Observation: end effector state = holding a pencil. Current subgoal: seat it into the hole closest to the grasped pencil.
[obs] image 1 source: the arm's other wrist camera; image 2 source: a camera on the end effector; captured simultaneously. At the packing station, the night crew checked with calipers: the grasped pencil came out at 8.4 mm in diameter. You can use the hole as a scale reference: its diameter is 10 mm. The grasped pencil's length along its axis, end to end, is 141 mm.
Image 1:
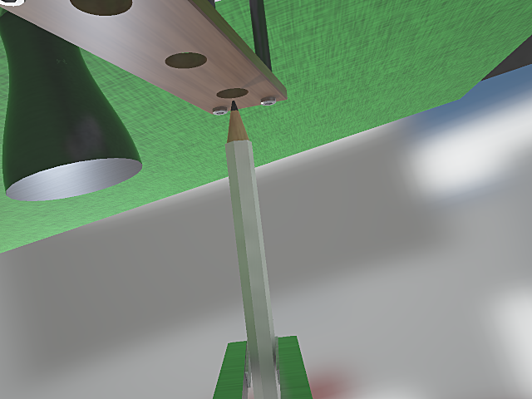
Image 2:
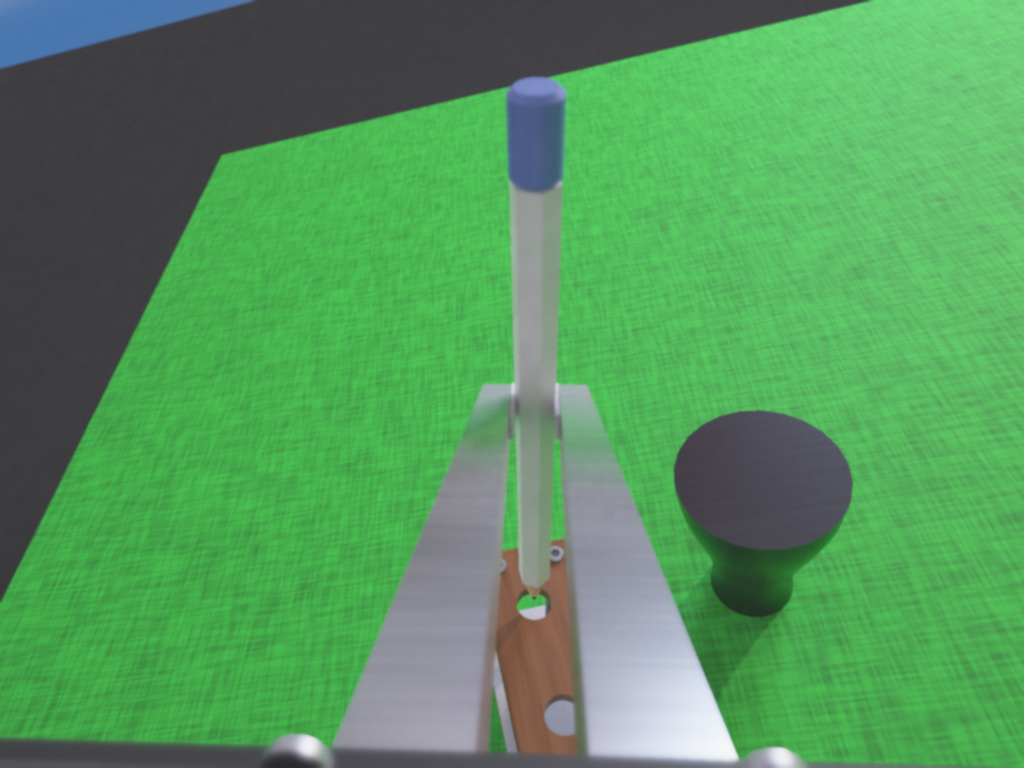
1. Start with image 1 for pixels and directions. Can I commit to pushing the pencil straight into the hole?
Yes. It's lined up and straight, so guide it straight in.
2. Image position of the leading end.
[233, 101]
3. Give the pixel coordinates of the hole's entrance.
[232, 93]
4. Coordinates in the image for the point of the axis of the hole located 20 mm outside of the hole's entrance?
[239, 157]
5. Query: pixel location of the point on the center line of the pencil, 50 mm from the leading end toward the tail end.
[252, 263]
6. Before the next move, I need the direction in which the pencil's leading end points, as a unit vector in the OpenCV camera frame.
[-0.12, -0.99, 0.06]
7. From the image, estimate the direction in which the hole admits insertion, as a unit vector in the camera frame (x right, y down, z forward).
[-0.12, -0.99, 0.06]
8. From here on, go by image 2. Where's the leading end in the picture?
[534, 598]
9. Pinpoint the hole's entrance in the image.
[534, 602]
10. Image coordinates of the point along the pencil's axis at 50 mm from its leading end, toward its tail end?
[534, 489]
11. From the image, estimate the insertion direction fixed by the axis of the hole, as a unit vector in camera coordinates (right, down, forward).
[0.02, 0.71, 0.70]
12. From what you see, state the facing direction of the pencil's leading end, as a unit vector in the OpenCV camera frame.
[0.03, 0.71, 0.70]
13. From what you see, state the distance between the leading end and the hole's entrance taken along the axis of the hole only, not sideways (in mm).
2.4 mm
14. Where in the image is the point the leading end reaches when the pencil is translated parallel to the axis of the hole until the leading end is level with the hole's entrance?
[534, 602]
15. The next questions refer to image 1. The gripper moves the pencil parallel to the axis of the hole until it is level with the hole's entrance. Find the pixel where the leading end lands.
[232, 93]
